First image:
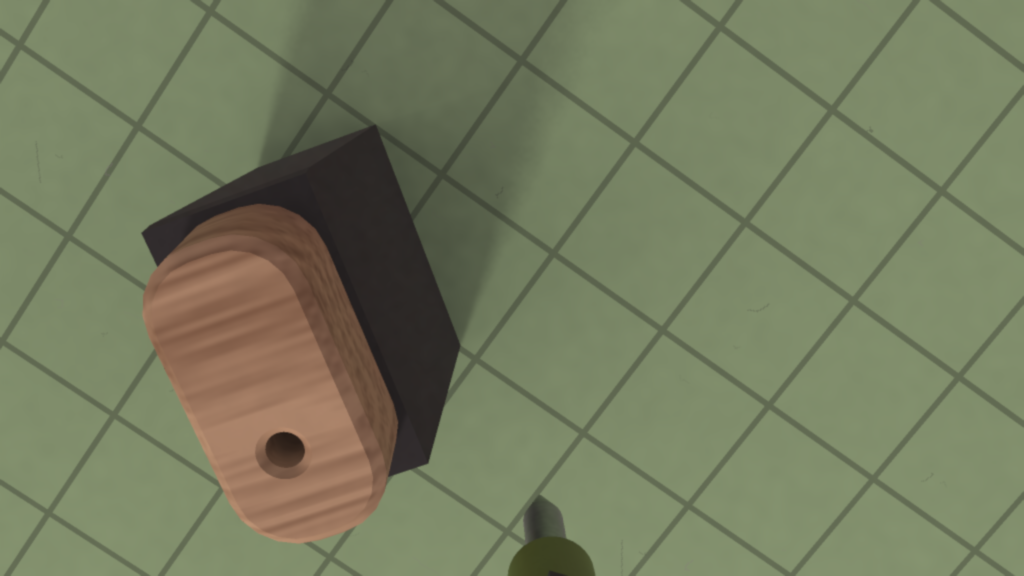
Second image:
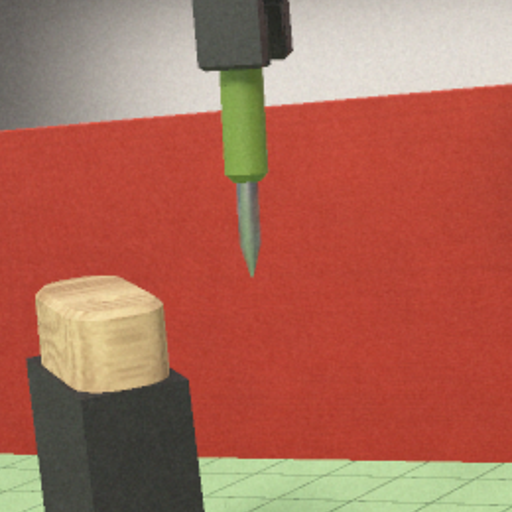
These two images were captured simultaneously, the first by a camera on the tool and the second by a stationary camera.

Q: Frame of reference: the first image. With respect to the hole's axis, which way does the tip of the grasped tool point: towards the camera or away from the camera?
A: Away
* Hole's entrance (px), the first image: (283, 453)
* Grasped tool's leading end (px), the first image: (539, 497)
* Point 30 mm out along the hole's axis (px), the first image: (238, 561)
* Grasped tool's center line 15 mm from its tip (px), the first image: (546, 541)
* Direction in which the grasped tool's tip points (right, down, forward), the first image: [-0.03, -0.22, 0.98]
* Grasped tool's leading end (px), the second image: (252, 276)
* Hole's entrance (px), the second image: (103, 299)
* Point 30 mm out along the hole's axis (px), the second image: (92, 179)
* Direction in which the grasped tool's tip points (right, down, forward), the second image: [0.05, 1.00, 0.01]
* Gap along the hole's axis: 3.2 mm
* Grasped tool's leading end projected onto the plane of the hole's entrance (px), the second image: (253, 289)
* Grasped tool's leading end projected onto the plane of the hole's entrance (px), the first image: (539, 487)
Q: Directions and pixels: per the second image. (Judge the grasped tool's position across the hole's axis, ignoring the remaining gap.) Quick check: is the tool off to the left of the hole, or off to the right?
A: It's off to the right.
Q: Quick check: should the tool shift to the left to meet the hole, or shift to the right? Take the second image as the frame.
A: It should shift to the left.
